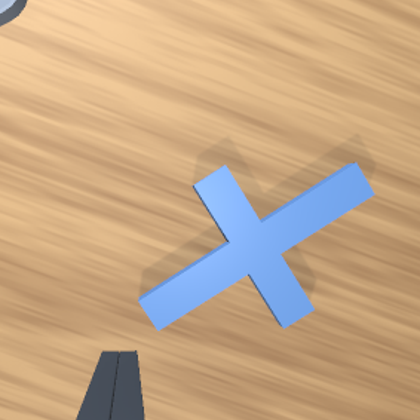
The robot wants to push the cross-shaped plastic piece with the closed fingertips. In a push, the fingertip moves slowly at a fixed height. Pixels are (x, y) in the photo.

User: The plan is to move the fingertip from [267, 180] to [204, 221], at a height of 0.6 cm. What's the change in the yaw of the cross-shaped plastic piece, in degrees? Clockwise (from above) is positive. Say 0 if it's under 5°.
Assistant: -28

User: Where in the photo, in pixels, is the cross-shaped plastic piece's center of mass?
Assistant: [253, 247]

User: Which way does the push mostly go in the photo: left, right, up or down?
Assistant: left
